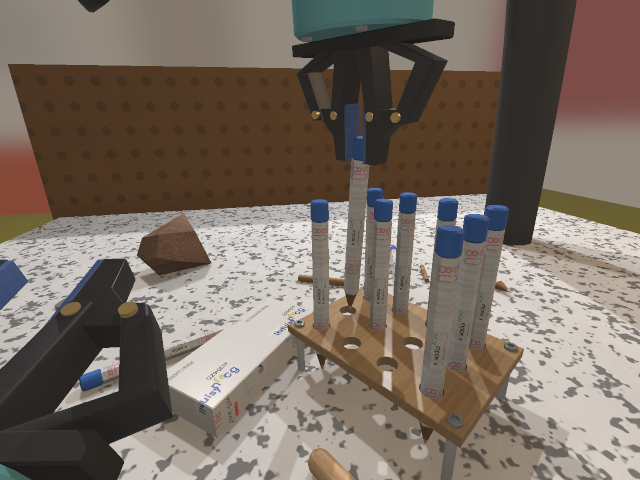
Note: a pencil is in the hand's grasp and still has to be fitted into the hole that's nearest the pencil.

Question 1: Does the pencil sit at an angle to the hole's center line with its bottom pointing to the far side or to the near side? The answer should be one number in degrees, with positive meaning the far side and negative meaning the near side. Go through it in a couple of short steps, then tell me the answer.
If it were straight, the pencil would be seen about 59° from end-on
It's seen about 52° from end-on
Its back end leans 59 - 52 = 7° to the near side, so its bottom points to the far side
Answer: 7
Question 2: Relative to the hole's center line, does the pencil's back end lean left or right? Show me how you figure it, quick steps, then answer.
Bottom at (349,308)
50 mm back along its center line: (354,247)
If it were straight, that would be at (350,243)
The difference has a component of 3.4 px right
At about 1.53 px/mm, that's 3.4 / 1.53 = 2.2 mm
Its back end leans asin(2.2 / 50) = 3° that way, so its bottom points left
Answer: right
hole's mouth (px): (347,310)
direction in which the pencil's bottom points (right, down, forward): [-0.02, 0.89, 0.45]
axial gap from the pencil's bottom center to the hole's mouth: 0.2 mm
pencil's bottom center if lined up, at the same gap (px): (347,310)
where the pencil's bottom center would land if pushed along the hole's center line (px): (349,309)
